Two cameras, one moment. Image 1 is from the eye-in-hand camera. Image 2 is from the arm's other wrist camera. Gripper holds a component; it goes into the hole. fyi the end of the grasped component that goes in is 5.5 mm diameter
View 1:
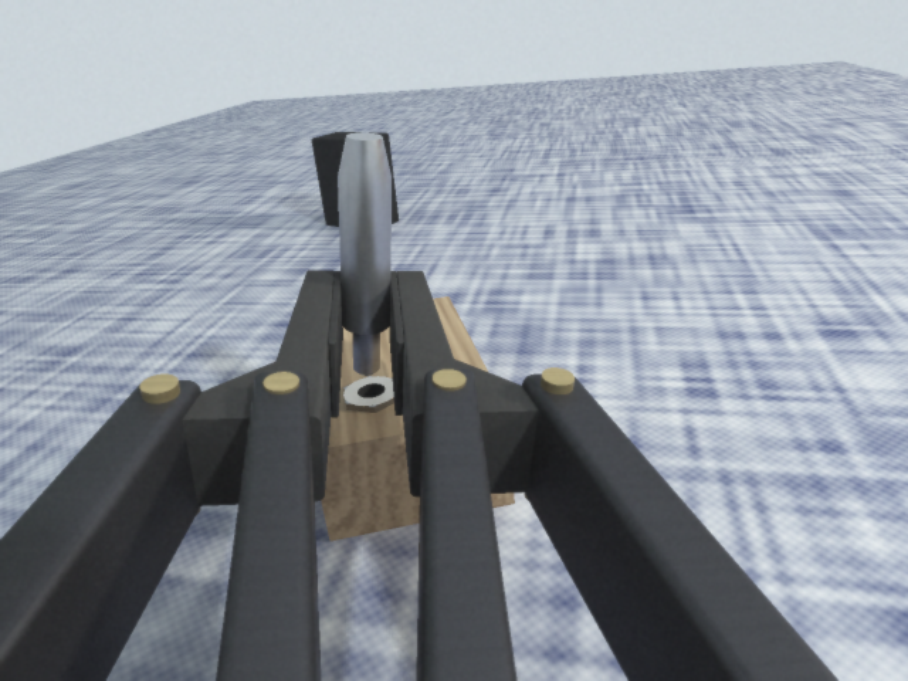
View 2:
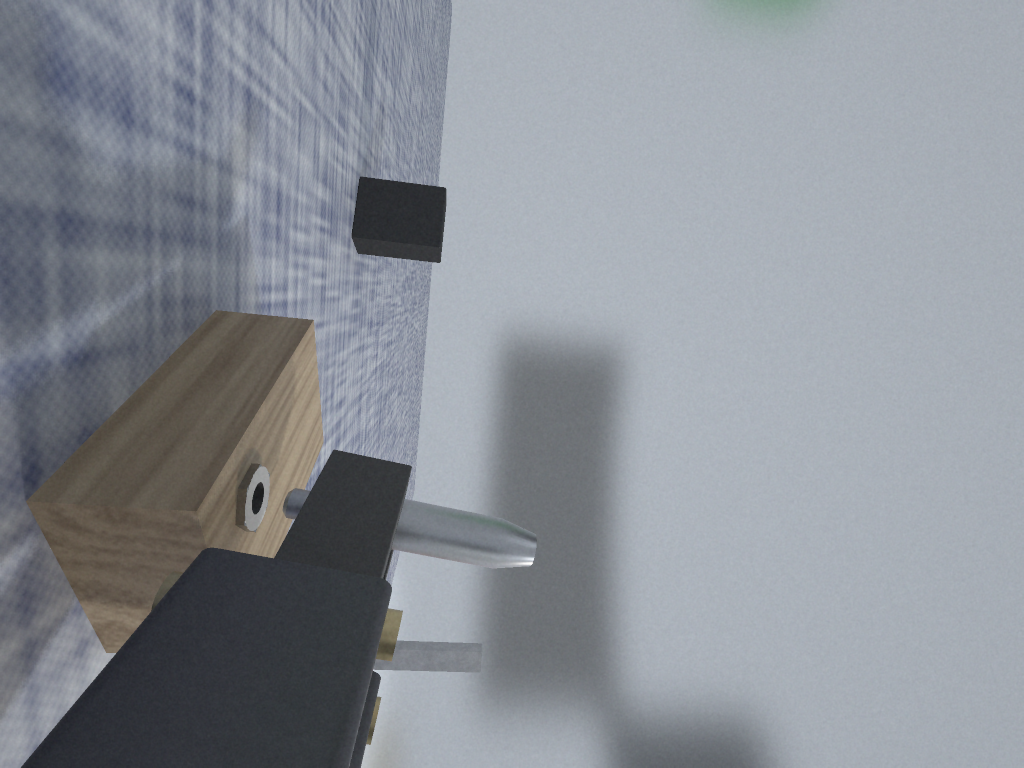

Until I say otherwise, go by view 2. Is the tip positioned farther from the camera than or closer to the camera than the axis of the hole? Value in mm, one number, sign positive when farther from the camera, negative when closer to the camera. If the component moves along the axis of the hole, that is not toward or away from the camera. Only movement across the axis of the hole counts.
-0.8

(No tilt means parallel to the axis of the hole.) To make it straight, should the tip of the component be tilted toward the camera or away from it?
The tip should be tilted 3° away from the camera.

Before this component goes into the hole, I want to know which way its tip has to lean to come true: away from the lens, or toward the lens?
Away from the lens

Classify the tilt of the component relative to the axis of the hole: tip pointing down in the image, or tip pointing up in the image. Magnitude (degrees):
8° up

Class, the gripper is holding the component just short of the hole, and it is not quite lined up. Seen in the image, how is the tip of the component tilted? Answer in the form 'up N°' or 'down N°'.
up 8°

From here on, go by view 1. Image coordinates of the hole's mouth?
(371, 390)

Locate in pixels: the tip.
(366, 370)

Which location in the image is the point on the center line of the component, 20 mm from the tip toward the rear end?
(365, 281)

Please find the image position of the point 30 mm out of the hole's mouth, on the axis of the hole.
(349, 255)

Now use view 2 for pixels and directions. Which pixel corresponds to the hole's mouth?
(257, 498)

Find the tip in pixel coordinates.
(286, 501)

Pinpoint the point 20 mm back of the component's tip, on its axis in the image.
(394, 523)

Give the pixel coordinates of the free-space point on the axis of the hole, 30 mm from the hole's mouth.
(422, 508)

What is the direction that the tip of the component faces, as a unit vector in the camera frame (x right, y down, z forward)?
[-0.97, -0.23, -0.12]

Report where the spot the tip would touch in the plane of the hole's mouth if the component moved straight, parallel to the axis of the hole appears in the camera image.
(256, 500)

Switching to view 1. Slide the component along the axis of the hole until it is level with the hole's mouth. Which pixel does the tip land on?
(370, 392)
